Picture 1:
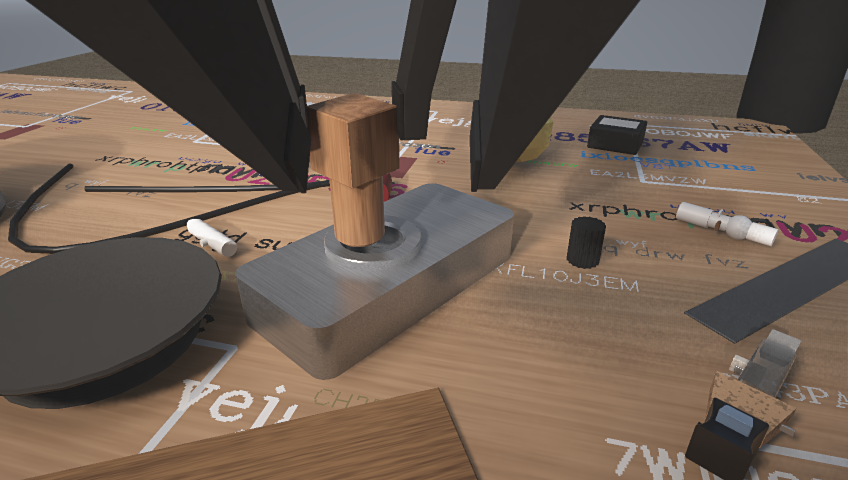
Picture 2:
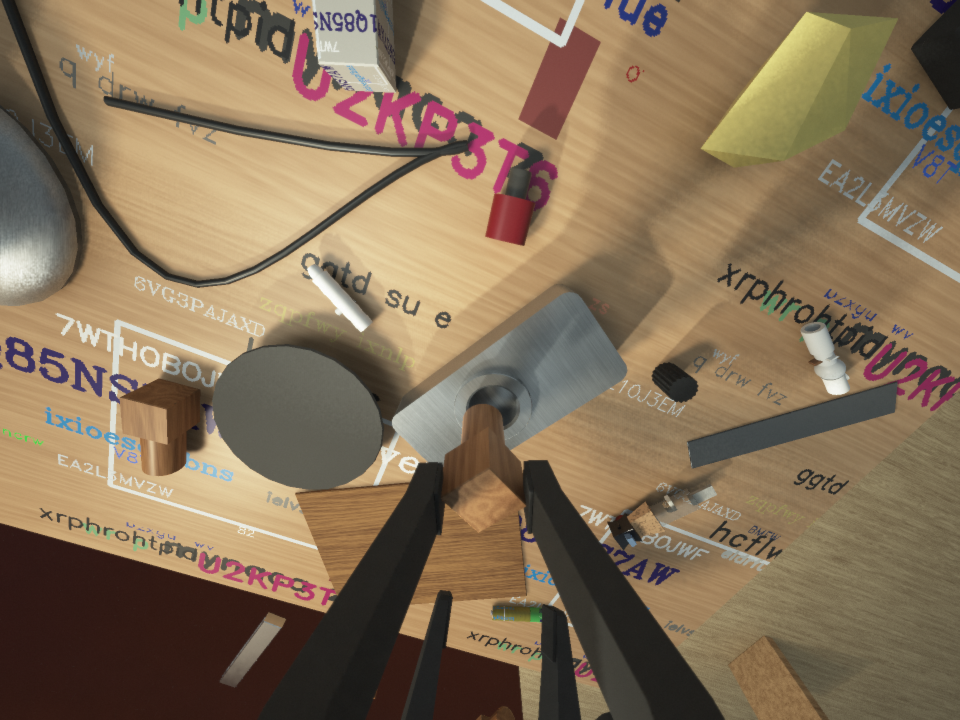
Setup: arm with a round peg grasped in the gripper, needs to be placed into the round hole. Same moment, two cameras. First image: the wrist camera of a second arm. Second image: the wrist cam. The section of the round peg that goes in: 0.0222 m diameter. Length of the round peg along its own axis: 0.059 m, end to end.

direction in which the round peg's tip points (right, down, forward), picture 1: [-0.01, 0.85, 0.53]
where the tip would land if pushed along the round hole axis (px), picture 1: (360, 242)
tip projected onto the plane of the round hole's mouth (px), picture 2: (482, 415)
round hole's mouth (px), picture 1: (372, 236)
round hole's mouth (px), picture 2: (493, 409)
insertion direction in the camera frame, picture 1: [0.01, 0.87, 0.49]
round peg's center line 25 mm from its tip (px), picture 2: (483, 447)
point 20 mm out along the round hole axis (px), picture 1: (370, 196)
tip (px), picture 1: (360, 236)
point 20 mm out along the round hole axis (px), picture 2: (494, 429)
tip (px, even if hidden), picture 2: (482, 418)

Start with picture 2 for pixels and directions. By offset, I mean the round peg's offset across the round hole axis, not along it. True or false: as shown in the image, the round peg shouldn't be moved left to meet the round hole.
True

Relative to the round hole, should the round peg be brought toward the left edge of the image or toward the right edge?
It should be brought toward the right edge.

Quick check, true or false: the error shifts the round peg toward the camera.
False

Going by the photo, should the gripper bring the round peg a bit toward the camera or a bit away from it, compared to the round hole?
A bit toward the camera, 4 mm.

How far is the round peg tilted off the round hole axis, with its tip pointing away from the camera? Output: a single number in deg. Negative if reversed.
-3
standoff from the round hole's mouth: 3 mm

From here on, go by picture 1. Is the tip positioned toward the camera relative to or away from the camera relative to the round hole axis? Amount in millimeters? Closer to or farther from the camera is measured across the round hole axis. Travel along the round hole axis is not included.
5 mm toward

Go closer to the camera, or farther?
Farther.
